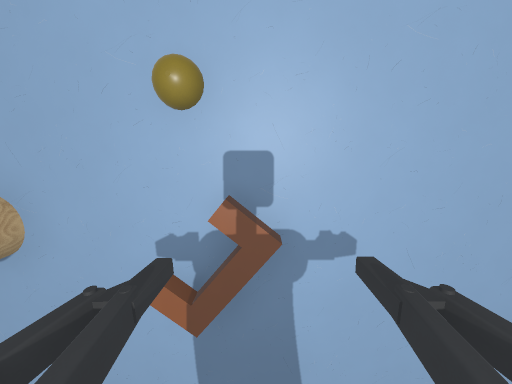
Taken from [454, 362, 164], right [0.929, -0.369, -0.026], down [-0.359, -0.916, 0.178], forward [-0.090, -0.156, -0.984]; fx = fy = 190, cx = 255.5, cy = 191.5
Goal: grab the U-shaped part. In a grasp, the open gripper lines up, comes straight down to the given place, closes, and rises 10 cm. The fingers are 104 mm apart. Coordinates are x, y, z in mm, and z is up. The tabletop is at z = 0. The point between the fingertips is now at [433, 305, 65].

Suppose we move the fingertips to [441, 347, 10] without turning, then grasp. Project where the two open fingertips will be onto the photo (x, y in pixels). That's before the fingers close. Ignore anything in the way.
[190, 182] and [317, 180]

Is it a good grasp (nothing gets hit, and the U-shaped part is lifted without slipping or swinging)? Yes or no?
No
